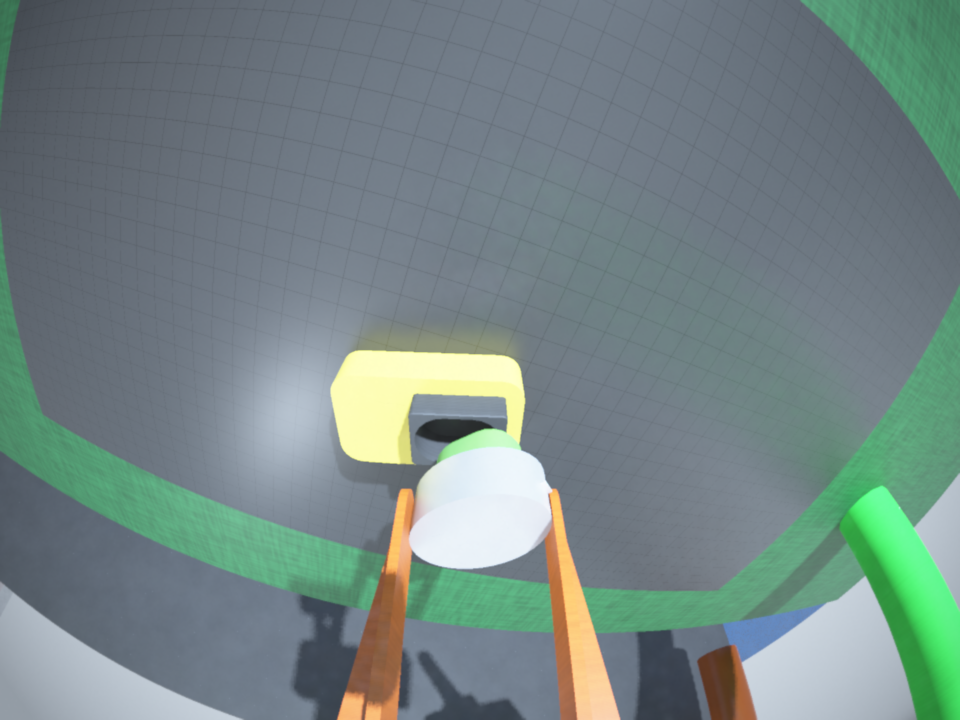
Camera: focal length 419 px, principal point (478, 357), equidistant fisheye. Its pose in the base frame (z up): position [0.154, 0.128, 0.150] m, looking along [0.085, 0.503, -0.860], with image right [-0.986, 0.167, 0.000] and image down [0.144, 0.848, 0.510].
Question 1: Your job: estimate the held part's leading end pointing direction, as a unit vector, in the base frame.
[0.01, 0.05, -1.00]

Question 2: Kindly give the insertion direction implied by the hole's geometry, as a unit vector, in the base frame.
[0.00, 0.00, -1.00]

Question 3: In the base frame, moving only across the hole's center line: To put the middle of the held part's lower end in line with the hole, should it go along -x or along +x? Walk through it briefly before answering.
Move right ≈ -8.1 mm, along [-0.98, 0.20, 0.00]
Move farther from the camera ≈ 0.2 mm, along [0.20, 0.98, 0.00]
x: -8.1 × -0.98 + 0.2 × 0.2 = 8.0 mm
So: +x

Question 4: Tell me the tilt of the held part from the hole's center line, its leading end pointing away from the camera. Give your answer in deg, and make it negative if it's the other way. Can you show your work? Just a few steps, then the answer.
Leading end at (478, 456)
30 mm back along its center line: (478, 518)
If it were straight, that would be at (478, 521)
The difference has a component of 2.8 px closer to the camera
At about 1.88 px/mm, that's 2.8 / 1.88 = 1.5 mm
Its tail end leans asin(1.5 / 30) = 3° that way, so its leading end points farther from the camera
So: +3

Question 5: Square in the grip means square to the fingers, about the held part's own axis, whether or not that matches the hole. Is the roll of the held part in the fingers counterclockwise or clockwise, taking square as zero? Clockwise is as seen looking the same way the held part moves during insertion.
counterclockwise

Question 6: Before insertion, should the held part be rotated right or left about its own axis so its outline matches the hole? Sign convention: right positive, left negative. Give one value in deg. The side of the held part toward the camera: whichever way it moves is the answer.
+32

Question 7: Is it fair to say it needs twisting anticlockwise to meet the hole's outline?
No

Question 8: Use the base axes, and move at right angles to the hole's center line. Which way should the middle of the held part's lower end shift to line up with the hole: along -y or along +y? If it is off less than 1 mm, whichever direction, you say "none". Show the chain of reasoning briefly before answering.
Move right ≈ -8.1 mm, along [-0.98, 0.20, 0.00]
Move farther from the camera ≈ 0.2 mm, along [0.20, 0.98, 0.00]
y: -8.1 × 0.2 + 0.2 × 0.98 = -1.4 mm
So: -y

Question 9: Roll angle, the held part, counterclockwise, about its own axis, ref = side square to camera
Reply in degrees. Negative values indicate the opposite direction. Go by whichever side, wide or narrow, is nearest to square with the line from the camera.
+29

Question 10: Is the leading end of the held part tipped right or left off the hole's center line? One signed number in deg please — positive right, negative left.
0

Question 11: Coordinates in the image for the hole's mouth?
(457, 442)

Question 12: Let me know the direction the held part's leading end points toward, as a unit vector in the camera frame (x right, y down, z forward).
[0.00, -0.47, 0.88]

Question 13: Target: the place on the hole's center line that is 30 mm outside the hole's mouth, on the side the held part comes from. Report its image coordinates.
(454, 503)

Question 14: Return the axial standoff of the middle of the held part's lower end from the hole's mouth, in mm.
7.4

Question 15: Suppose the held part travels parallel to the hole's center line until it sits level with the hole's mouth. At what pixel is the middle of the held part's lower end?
(478, 442)
